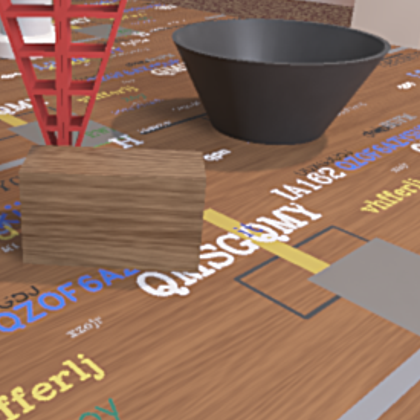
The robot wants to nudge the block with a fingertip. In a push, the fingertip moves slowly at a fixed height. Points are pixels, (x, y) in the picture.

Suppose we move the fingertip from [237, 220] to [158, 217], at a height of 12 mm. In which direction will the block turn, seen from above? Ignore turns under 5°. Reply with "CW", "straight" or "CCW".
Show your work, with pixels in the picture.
In the picture, it goes mostly left.
The center of mass is at [112, 207]. Projected to the push's height, it's at [112, 228].
The push's line passes above the center of mass.
Pushing left, above the center of mass, turns it counterclockwise.
Answer: CCW
